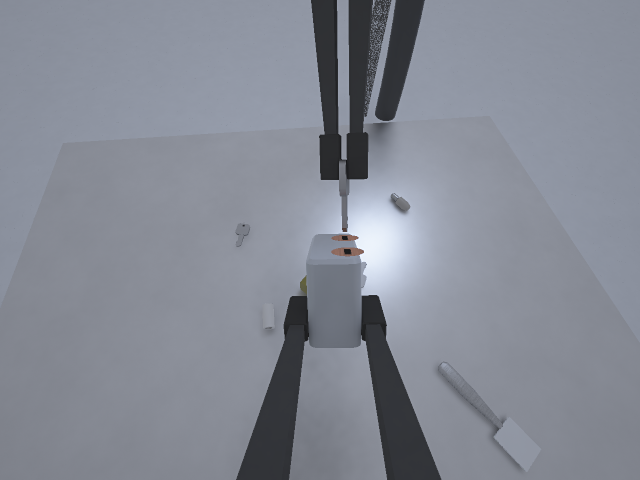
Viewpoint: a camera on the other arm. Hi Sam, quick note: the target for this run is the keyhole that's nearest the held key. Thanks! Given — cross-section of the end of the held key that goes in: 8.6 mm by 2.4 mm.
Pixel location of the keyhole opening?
(344, 237)
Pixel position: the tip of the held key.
(345, 231)
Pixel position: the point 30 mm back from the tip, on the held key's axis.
(344, 176)
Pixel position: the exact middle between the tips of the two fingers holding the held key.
(344, 179)
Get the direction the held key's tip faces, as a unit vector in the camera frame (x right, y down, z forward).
[0.03, 0.97, 0.23]
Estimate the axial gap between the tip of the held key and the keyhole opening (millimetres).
2 mm
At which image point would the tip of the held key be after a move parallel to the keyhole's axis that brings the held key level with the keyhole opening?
(345, 234)
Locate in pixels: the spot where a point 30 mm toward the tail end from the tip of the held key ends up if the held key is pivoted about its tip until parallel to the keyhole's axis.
(344, 176)
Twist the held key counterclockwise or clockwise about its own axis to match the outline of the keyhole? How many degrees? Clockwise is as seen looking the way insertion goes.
Can't tell exactly from this view: somewhere between 5° counterclockwise and 35° counterclockwise. I'd look again from closer, or from another side.
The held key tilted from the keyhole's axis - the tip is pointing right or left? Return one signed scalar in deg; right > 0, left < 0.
0
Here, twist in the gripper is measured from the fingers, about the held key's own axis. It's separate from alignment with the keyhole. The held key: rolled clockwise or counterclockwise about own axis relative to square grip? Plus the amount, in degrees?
Can't tell exactly from this view: probably between 15° clockwise and 16° counterclockwise. I'd look again from closer, or from another side.
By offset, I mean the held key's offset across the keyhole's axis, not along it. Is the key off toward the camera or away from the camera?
away from the camera
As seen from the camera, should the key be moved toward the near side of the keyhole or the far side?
near
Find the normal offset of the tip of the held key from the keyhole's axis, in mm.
8 mm
